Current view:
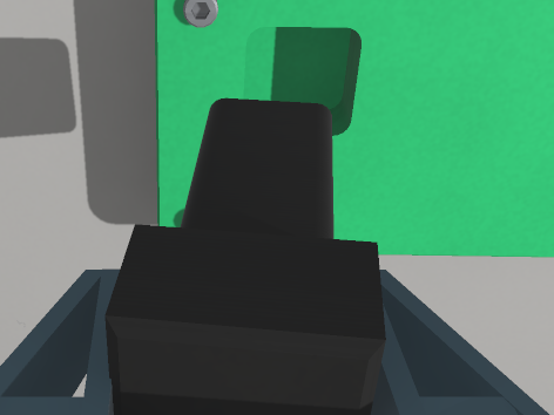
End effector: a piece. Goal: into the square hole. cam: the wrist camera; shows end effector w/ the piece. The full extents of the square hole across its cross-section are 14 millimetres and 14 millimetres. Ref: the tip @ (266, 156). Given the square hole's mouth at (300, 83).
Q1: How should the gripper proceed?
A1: Swing the piece's tail end 7 degrees to the right, pivoting on its tip. Shift the piece 5.4 mm to the right and 0.8 mm nearer to the camera. Then guide it straight in.
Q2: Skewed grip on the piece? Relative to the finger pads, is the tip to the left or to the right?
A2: right
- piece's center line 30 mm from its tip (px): (247, 325)
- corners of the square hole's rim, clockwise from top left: (247, 26), (364, 27), (349, 136), (241, 134)
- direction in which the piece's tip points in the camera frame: [0.14, -0.62, 0.77]
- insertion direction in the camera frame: [0.03, -0.61, 0.79]
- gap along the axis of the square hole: 16.2 mm
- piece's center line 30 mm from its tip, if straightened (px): (289, 320)
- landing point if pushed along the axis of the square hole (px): (259, 99)
